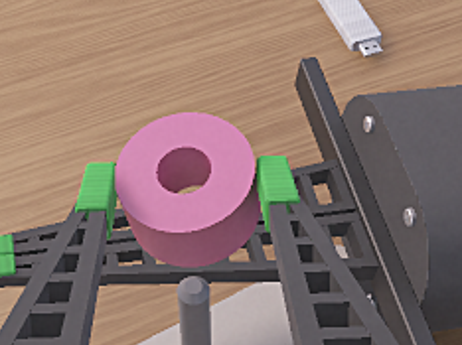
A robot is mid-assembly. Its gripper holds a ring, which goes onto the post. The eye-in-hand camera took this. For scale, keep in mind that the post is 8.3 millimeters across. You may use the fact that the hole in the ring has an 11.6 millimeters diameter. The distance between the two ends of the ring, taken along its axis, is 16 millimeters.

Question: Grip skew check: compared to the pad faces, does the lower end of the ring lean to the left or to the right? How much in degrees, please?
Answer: right, 7 degrees
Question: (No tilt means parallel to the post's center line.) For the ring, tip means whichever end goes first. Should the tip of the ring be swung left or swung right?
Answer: It should be swung left.
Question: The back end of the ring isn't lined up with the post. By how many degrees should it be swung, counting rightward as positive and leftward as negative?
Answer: +7°
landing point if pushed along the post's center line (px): (197, 280)
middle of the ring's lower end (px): (194, 208)
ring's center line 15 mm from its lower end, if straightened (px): (192, 165)
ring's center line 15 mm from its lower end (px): (184, 172)
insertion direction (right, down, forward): [0.04, 0.62, 0.79]
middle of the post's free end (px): (193, 286)
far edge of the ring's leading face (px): (191, 153)
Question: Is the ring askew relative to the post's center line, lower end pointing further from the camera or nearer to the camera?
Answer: further
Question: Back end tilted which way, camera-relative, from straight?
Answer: Toward the camera.
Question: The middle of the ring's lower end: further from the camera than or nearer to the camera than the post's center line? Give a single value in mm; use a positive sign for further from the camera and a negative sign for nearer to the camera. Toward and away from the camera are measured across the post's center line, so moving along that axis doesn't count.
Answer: +1.5
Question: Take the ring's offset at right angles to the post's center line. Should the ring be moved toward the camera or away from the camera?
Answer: toward the camera
